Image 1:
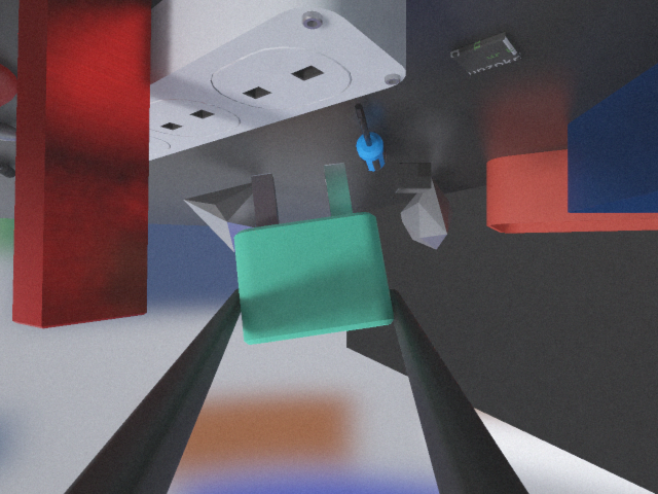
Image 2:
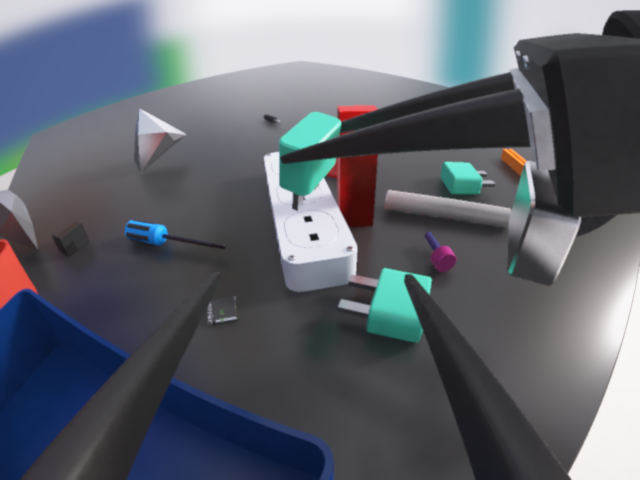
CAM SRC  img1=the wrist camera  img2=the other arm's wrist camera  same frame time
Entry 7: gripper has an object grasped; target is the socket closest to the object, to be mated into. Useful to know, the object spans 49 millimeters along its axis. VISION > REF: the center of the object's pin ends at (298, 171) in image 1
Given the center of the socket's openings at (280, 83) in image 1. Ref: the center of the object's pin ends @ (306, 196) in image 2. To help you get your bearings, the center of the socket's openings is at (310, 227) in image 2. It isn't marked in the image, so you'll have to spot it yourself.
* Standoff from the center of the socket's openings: 27.1 mm
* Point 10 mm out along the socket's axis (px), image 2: (310, 215)
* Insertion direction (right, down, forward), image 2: [0.03, 0.80, 0.60]
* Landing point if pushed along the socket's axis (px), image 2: (308, 232)
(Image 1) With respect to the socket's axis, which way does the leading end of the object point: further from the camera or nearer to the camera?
Further
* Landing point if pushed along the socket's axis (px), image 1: (298, 82)
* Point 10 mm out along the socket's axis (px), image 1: (280, 116)
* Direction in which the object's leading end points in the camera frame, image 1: [-0.14, -0.97, 0.22]
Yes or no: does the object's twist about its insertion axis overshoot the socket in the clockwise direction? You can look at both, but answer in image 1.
Yes
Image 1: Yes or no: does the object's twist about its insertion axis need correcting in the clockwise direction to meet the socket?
No
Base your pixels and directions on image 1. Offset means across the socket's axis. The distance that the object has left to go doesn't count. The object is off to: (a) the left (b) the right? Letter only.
b
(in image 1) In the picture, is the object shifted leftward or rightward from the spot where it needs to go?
It's shifted rightward.
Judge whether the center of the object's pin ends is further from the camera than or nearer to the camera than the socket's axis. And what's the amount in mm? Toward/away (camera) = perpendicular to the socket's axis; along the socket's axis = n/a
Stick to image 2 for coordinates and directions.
Nearer, 5.4 mm
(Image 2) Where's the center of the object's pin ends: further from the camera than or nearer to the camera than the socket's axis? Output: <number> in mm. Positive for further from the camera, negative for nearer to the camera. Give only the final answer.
-5.4
